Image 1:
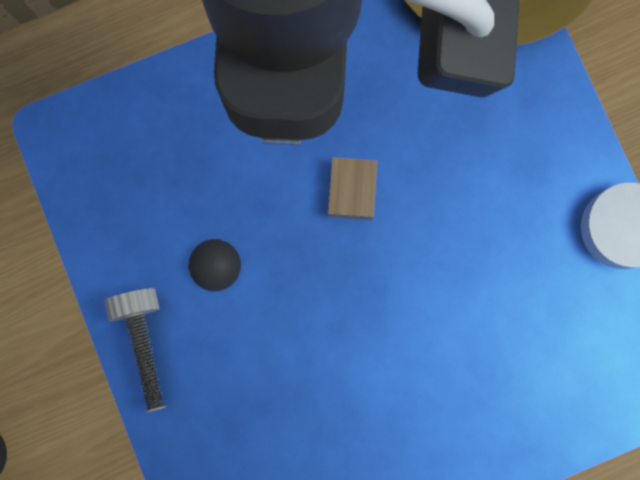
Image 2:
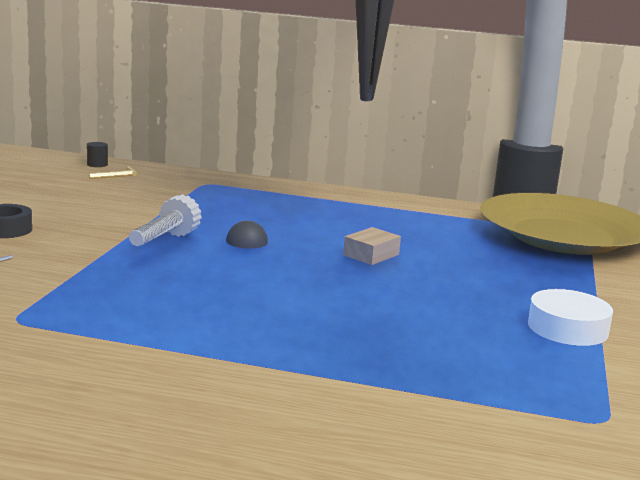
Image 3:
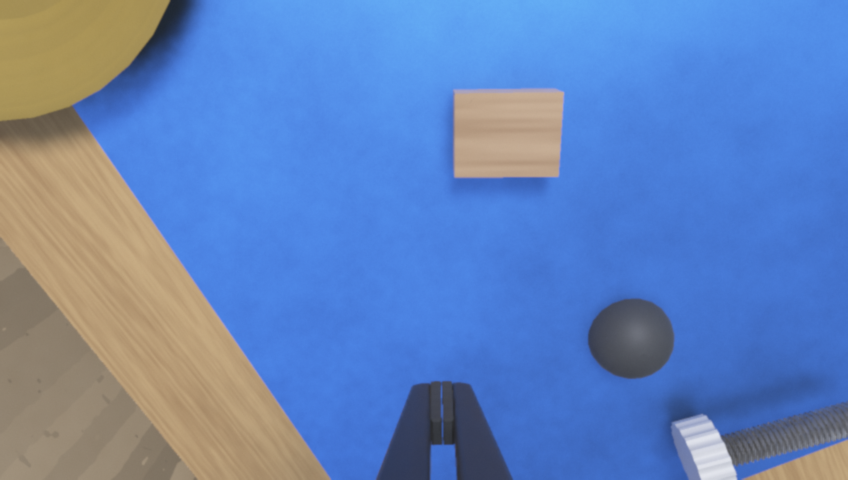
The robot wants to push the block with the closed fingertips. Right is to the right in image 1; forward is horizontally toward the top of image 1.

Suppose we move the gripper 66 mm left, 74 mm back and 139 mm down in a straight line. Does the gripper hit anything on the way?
Yes
